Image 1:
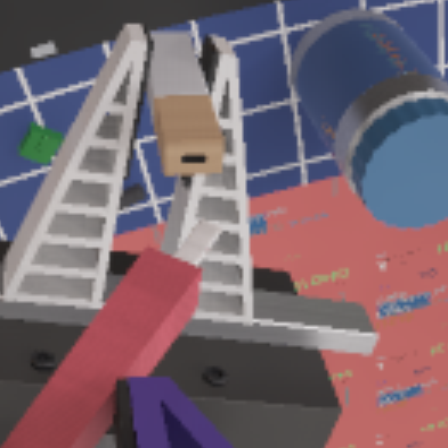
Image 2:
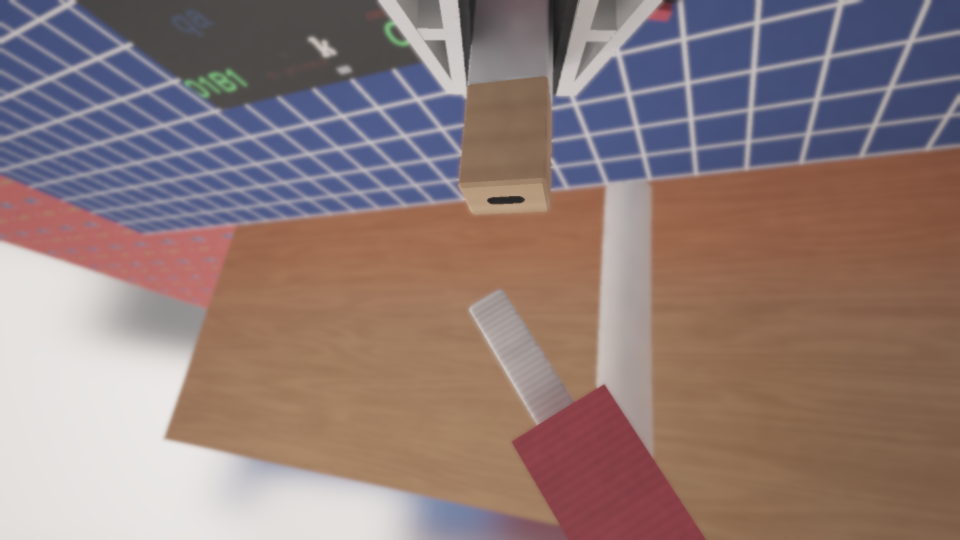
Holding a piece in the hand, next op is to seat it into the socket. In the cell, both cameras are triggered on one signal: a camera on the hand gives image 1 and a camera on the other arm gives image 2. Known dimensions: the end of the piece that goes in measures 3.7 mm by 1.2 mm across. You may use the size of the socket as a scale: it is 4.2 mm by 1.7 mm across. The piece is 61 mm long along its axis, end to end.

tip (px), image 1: [211, 225]
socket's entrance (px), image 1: [193, 158]
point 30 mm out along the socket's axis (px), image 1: [226, 295]
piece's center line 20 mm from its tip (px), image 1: [146, 312]
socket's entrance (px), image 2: [505, 200]
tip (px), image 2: [485, 299]
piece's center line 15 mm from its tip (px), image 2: [576, 446]
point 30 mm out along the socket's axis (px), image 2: [490, 504]
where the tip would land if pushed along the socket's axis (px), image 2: [492, 185]
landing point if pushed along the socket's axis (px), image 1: [198, 174]
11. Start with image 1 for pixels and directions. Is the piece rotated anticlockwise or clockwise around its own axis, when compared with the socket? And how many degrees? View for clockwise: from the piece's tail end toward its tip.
3 deg clockwise
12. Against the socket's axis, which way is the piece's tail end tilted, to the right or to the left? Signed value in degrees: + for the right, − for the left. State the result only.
-33
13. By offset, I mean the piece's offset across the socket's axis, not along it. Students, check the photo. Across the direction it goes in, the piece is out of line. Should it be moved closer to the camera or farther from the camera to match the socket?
Closer
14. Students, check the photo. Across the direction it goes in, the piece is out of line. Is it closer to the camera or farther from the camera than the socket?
Farther
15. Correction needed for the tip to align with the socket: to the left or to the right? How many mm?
0.1 mm left
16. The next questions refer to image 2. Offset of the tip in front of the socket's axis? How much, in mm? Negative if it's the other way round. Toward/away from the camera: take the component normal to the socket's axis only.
2.9
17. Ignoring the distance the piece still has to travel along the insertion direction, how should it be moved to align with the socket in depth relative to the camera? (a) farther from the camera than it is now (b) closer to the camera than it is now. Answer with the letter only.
a
